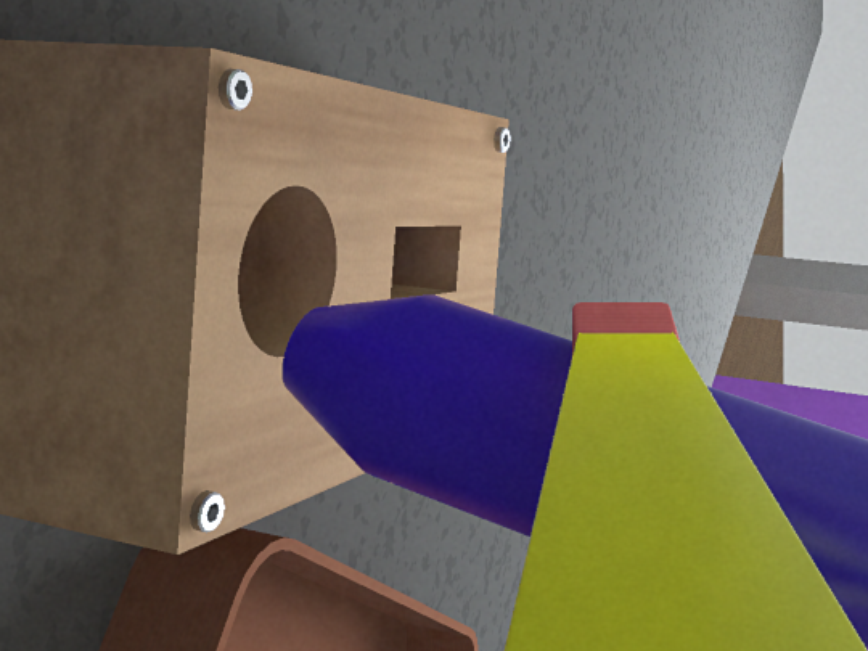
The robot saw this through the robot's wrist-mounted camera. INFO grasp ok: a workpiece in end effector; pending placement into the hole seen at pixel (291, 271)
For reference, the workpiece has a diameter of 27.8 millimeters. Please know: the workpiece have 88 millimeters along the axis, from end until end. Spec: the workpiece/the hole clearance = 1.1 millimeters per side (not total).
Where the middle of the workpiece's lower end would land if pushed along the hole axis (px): [216, 336]
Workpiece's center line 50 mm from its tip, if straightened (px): [622, 395]
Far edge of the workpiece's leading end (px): [327, 349]
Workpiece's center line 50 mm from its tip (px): [614, 460]
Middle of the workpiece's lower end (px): [307, 349]
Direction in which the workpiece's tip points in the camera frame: [-0.92, -0.28, 0.26]
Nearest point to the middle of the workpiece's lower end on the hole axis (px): [375, 281]

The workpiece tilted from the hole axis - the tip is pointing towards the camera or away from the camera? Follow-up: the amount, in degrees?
Towards, 5°

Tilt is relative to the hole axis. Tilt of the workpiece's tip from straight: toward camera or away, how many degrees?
Toward, 5°

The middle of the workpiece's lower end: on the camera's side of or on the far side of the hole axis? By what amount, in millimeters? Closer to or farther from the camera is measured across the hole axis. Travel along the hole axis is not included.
Camera's side, 18.0 mm

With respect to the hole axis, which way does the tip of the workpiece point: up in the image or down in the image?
Up

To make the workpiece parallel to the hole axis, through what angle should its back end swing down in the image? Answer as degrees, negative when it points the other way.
-11
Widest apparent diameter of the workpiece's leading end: 89 px
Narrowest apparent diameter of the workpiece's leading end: 39 px
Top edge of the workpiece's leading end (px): [321, 307]
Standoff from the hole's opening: 16.6 mm
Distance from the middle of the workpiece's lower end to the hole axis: 21.7 mm
